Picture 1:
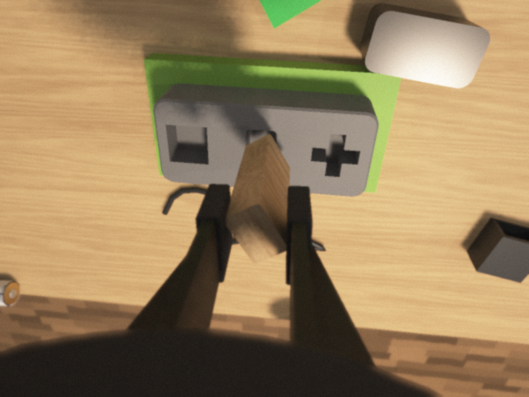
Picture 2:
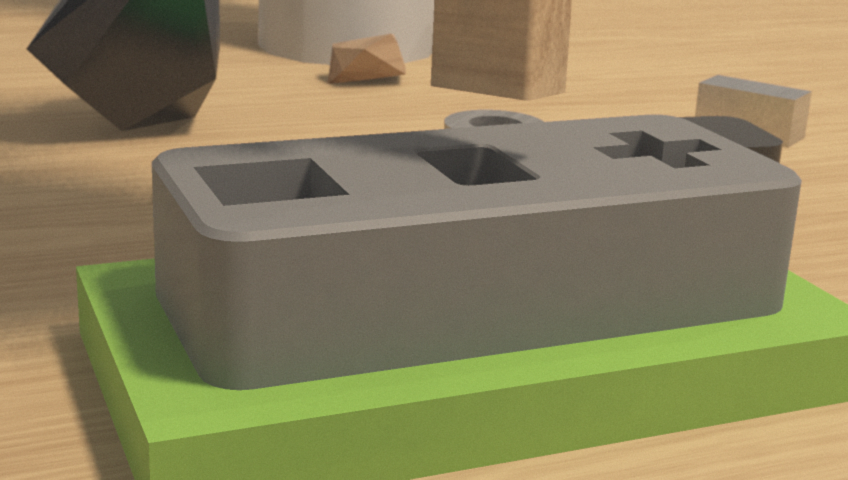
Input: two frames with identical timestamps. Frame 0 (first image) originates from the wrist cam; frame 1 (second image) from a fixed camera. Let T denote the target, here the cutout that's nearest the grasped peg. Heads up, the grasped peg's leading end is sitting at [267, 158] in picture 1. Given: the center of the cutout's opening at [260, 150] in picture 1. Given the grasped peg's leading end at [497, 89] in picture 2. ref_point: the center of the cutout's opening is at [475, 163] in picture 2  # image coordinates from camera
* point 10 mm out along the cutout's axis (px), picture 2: [478, 102]
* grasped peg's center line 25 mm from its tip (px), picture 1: [263, 184]
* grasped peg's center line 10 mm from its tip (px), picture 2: [501, 25]
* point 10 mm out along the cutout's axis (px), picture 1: [258, 160]
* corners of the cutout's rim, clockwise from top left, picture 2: [413, 149], [487, 143], [541, 178], [461, 185]
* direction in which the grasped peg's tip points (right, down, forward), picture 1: [0.07, -0.48, 0.87]
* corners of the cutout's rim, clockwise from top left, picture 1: [246, 129], [276, 131], [274, 170], [245, 168]
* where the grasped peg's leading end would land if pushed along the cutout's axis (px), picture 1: [270, 146]
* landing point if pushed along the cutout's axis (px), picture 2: [493, 157]
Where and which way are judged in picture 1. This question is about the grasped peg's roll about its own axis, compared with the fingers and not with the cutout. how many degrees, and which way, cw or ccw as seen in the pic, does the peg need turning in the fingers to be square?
30° cw
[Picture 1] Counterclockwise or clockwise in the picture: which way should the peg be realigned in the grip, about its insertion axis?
clockwise
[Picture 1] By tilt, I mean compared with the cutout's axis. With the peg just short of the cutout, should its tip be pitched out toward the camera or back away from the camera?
Out toward the camera
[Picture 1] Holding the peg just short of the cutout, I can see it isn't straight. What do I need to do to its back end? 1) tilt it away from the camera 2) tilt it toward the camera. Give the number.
1
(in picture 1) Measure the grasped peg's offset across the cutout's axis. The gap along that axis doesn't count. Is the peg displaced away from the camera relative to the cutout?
No
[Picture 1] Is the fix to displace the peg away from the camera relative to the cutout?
Yes
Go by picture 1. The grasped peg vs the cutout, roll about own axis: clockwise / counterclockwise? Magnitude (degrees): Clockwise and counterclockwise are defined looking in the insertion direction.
32° counterclockwise
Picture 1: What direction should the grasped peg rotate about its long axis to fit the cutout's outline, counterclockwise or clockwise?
clockwise
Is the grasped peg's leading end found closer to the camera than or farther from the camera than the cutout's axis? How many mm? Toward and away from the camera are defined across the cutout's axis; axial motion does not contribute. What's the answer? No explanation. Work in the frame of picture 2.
4.1 mm farther
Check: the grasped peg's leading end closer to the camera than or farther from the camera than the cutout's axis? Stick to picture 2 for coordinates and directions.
farther
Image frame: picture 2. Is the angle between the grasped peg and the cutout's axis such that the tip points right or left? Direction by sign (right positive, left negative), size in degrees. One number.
0
